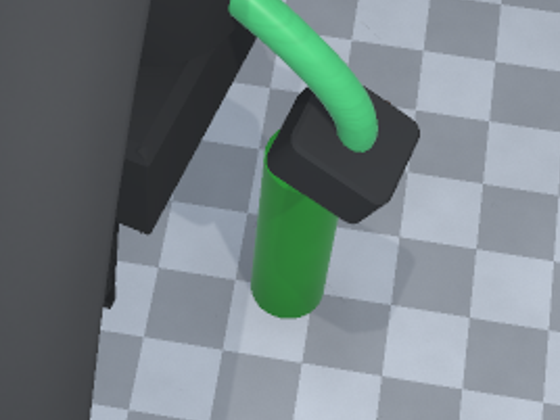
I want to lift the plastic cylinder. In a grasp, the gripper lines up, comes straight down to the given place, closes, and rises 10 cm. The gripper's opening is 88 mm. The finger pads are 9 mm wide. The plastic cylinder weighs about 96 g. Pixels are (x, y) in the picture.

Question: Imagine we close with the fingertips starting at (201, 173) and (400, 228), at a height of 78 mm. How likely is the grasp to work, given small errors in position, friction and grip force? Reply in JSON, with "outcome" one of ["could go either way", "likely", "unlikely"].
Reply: {"outcome": "likely"}
